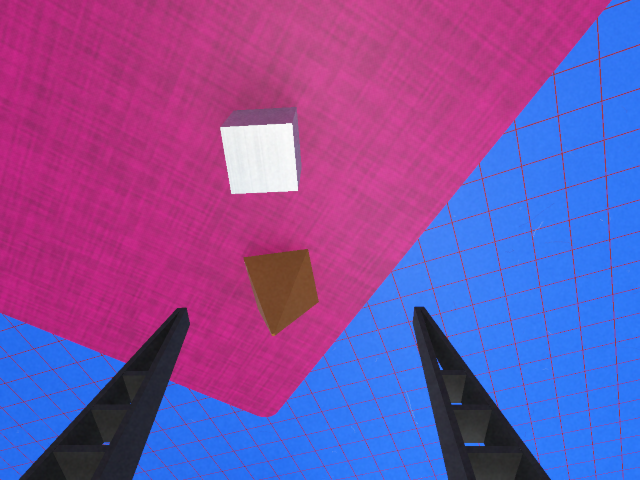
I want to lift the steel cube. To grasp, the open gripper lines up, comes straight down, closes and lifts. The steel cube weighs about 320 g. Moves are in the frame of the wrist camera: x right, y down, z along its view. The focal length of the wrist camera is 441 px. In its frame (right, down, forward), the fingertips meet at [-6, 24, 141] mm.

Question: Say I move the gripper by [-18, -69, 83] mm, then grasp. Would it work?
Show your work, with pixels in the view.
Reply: Open fingertips: [200, 152] and [342, 150]
Their height above the table: 26 mm
Way in: clear.
The fingers overlap it by 9 mm from their tips.
Width at the pads: 34 mm
Once gripped, the pads press on it head-on.
Weight: about 320 g
Center of mass: [264, 149], 2 mm horizontally from the middle of where it's gripped
The pads can hold that.
Answer: Yes.

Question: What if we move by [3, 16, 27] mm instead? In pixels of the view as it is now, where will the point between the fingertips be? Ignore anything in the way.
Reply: [311, 345]

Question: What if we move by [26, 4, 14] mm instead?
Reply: [377, 321]

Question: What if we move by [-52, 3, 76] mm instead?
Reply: [202, 295]

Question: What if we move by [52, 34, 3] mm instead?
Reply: [460, 417]

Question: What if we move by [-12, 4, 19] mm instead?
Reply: [270, 317]

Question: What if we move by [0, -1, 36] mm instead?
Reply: [304, 297]

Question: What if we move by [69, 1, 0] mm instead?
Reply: [516, 319]

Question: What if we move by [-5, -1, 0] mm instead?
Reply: [285, 311]
